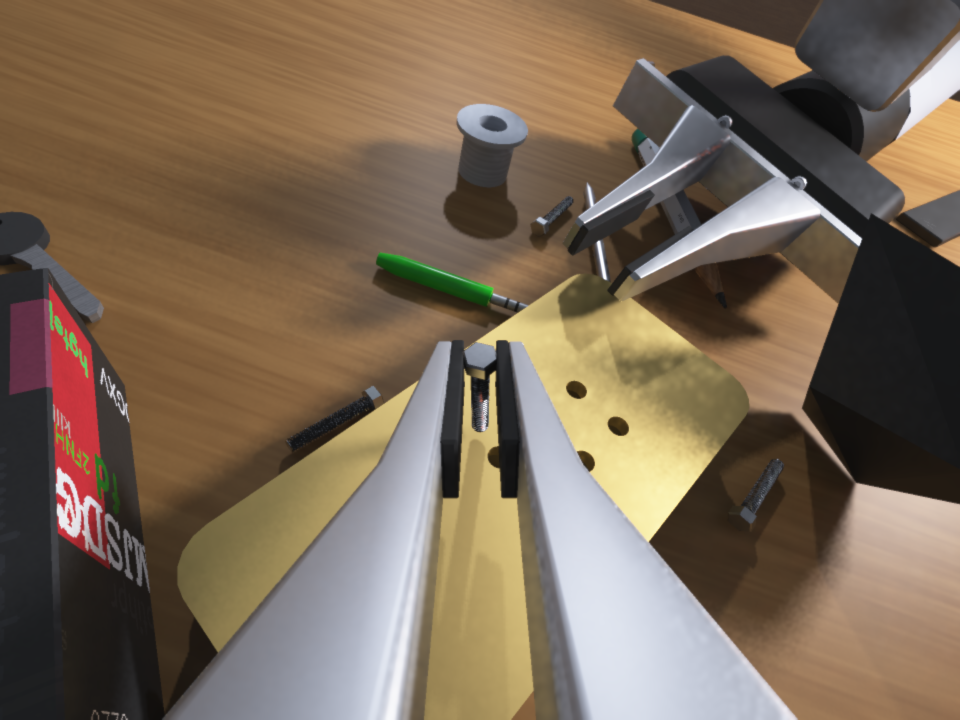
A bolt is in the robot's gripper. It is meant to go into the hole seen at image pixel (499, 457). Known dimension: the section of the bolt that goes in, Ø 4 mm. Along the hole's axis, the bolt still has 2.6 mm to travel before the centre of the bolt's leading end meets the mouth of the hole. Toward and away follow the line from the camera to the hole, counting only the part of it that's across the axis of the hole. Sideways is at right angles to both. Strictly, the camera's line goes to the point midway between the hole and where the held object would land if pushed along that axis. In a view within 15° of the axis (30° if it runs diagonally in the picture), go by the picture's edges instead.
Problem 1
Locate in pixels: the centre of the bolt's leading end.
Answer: (480, 425)

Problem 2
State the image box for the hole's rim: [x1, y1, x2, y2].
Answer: [487, 446, 511, 468]

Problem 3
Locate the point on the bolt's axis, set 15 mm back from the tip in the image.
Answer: (480, 388)

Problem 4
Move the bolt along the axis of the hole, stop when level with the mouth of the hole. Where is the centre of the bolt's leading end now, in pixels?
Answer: (478, 430)

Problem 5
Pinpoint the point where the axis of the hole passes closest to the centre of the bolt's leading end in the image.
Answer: (501, 452)

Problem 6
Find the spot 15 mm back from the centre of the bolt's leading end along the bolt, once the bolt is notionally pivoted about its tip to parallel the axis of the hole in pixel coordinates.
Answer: (493, 389)

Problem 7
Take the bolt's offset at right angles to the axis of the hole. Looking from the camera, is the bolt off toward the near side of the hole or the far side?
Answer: Far side

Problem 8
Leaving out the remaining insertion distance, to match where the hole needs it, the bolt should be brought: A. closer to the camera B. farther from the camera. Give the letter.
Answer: A

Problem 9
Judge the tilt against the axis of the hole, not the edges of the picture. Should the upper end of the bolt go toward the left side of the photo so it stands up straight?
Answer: No
